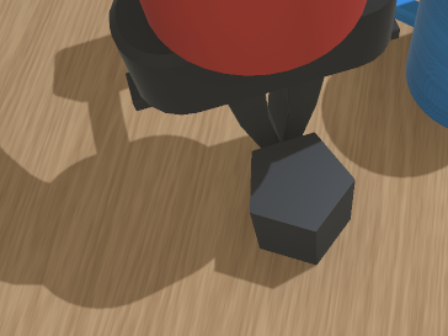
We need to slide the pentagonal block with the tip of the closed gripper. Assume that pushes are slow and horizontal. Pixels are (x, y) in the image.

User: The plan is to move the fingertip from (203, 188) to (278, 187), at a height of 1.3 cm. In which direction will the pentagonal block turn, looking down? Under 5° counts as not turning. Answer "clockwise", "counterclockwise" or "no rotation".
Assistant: clockwise
